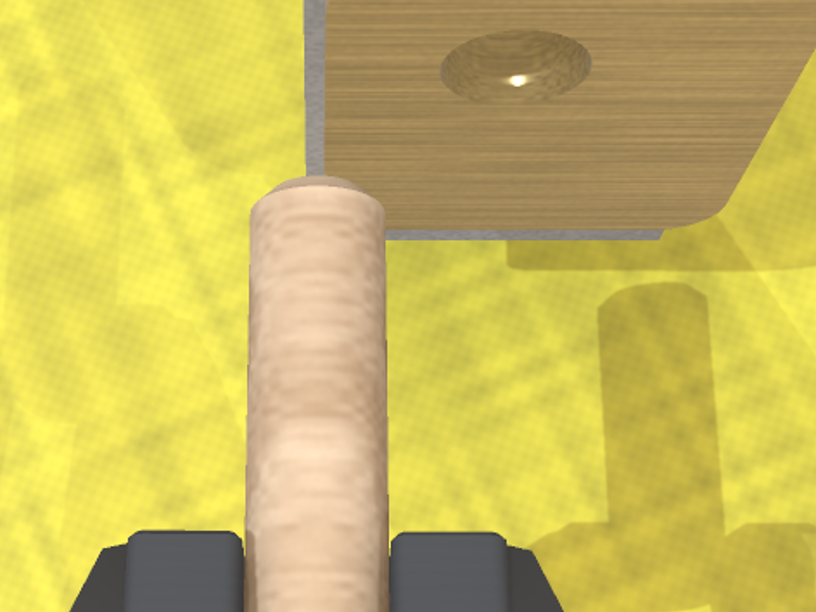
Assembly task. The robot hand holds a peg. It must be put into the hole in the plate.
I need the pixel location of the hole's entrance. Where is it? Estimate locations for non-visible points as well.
(515, 69)
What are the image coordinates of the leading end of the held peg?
(317, 195)
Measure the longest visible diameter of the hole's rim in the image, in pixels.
152 px
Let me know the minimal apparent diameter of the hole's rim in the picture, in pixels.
74 px
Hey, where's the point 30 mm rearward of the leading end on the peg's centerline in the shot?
(316, 548)
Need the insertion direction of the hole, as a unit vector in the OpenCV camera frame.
[0.01, -0.95, 0.31]
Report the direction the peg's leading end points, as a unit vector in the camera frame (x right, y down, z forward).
[0.01, -0.95, 0.31]
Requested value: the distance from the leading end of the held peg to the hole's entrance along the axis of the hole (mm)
12 mm
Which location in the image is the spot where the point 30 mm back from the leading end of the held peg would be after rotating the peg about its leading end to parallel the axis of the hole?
(316, 548)
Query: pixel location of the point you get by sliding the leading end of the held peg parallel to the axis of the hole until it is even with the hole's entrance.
(318, 71)
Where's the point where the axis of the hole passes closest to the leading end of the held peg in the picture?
(520, 193)
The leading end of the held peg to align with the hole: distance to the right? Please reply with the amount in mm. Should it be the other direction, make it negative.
17
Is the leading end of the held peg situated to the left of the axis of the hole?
yes
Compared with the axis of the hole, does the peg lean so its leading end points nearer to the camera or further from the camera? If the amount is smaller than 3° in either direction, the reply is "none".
none
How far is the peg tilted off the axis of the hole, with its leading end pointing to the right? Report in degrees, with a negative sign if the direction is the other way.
0
